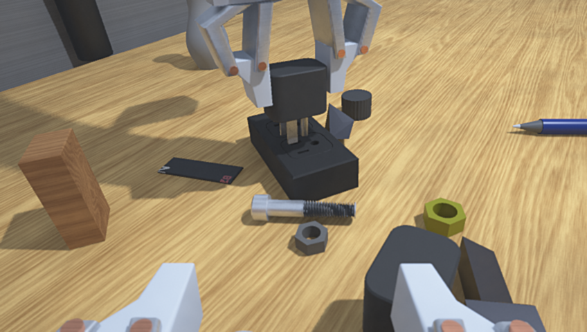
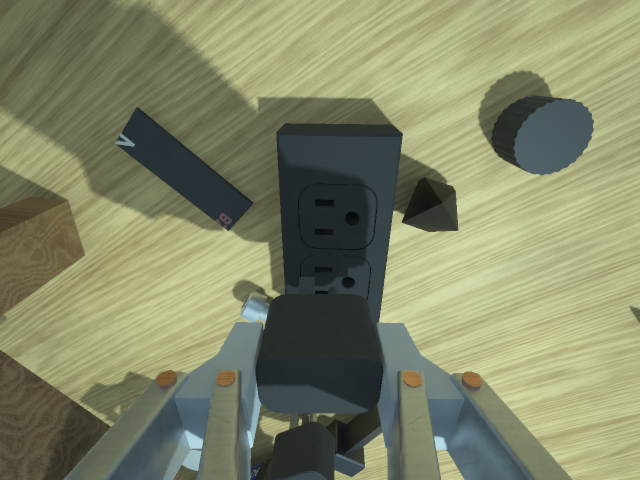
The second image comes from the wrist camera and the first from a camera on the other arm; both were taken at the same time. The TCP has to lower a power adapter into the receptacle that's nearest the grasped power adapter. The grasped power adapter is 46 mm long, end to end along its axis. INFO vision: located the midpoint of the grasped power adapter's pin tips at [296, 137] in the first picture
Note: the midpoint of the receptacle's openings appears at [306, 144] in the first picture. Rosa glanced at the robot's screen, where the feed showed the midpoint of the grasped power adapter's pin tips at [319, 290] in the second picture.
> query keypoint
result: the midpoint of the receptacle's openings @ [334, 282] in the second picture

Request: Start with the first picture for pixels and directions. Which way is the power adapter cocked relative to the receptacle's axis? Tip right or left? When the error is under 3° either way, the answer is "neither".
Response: neither
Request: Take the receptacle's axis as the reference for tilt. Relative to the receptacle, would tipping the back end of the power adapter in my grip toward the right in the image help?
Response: No
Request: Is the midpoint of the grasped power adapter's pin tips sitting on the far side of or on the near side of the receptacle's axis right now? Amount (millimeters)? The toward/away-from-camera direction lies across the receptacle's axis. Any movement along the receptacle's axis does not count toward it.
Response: 1.6 mm to the near side
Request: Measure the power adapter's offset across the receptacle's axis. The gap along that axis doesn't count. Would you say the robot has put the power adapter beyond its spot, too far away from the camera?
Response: No
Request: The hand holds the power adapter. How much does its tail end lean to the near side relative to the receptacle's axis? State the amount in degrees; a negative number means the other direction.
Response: -1.4
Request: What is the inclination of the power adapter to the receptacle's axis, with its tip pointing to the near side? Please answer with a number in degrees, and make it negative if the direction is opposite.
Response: 1.4
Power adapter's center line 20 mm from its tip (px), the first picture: [295, 108]
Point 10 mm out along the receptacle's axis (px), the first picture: [305, 131]
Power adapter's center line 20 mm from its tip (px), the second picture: [319, 323]
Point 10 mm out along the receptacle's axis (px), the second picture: [334, 296]
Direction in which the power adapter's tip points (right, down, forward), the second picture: [0.00, -0.46, 0.89]
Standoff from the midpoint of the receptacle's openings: 7.4 mm
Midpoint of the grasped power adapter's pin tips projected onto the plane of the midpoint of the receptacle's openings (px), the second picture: [320, 280]
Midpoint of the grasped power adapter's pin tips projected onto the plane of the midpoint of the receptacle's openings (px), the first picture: [297, 146]
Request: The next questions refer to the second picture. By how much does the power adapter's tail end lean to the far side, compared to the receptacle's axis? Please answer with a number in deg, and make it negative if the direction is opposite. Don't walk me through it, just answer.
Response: -0.5
